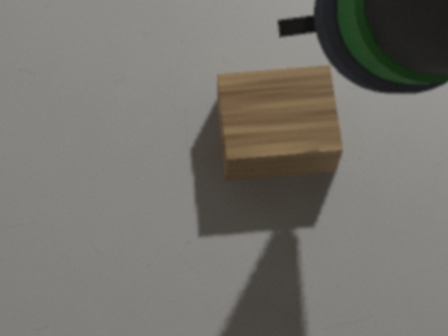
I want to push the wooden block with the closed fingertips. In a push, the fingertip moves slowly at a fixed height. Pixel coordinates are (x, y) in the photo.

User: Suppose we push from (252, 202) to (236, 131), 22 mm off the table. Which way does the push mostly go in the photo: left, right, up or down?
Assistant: up

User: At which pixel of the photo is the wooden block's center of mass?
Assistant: (277, 123)

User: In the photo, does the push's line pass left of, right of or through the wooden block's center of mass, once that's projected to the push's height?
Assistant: Left of it

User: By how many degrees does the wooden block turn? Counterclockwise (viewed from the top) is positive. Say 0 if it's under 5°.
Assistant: -26
